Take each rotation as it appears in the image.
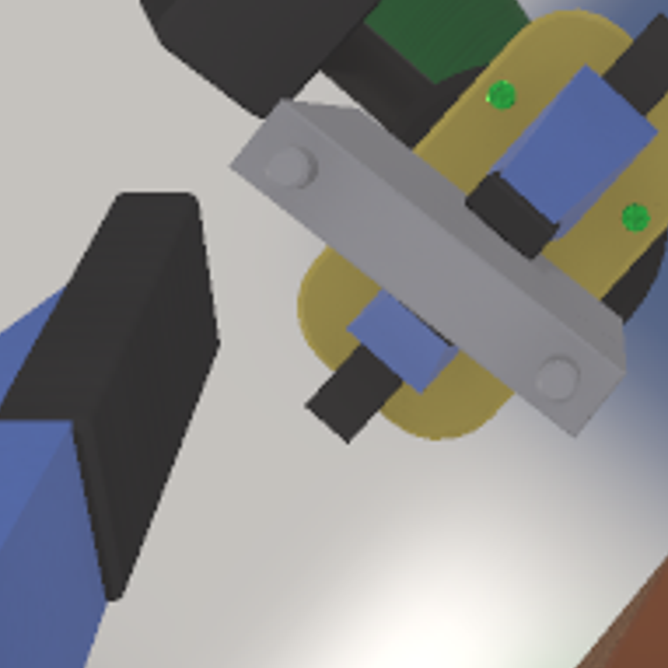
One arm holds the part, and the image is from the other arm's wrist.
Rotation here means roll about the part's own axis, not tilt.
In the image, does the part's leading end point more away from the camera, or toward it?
Toward

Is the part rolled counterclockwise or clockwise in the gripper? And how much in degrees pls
Counterclockwise, 4 deg

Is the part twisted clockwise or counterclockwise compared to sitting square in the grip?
Counterclockwise
